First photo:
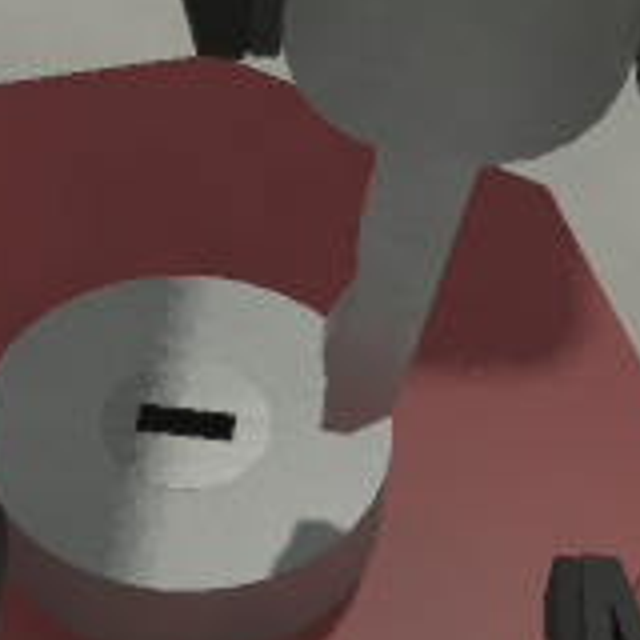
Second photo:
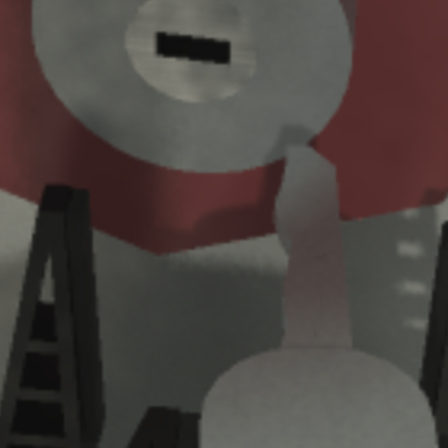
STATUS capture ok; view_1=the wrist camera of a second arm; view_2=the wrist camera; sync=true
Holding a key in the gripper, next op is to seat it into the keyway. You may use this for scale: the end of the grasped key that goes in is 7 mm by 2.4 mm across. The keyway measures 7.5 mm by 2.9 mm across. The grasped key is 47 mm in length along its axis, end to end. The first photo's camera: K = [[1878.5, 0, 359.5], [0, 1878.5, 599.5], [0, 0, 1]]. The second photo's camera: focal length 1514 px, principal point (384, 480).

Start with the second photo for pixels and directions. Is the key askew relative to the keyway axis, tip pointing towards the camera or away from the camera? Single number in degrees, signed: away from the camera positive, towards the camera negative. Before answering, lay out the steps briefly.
If it were straight, the key would be seen about 40° from end-on
It's seen about 41° from end-on
Its back end leans 41 - 40 = 1° away from the camera, so its tip points towards the camera
So: -1

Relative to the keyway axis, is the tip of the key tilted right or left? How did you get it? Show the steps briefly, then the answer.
Tip at (296, 155)
30 mm back along its center line: (313, 387)
If it were straight, that would be at (269, 380)
The difference has a component of 45.4 px right
At about 11.55 px/mm, that's 45.4 / 11.55 = 3.9 mm
Its back end leans asin(3.9 / 30) = 7° that way, so its tip points left
So: Left

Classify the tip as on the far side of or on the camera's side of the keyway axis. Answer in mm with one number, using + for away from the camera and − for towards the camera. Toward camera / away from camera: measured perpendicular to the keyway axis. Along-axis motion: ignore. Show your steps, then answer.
The second photo: tip at (296, 155), keyway at (192, 48)
The first photo: tip at (335, 419), keyway at (186, 422)
Let g be the gap along the axis, d the offset away from the second photo's camera, and s the offset to the right in the second photo
s ≈ 11.8 mm
In the second photo it looks 7.5 mm out along the axis: 0.6 g + 0.8 d - 0.05 s = 7.5
In the first photo it looks 0.4 mm out along the axis: 0.65 g - 0.74 d - 0.16 s = 0.4
Solving: g = 8.1 mm, d = 4.0 mm
So: 4.0

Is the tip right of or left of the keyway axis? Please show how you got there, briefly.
Tip at (296, 155), keyway at (192, 48)
Gap along the axis ≈ 8.1 mm
Pushed straight in, it lands at (303, 103)
Its miss has a component of 118.5 px right
Scale that way ≈ 10.04 px/mm
Offset = 118.5 / 10.04 = 11.8 mm
So: Right
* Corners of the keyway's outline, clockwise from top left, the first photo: (140, 403), (237, 414), (232, 442), (134, 431)
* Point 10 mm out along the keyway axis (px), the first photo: (186, 331)
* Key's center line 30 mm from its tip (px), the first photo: (435, 99)
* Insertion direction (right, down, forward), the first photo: [-0.08, 0.58, 0.81]
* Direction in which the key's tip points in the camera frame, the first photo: [-0.21, 0.55, 0.81]
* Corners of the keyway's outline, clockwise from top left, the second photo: (154, 30), (230, 40), (229, 64), (154, 55)
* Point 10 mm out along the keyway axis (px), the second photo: (179, 111)
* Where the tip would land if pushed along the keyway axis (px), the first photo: (328, 490)
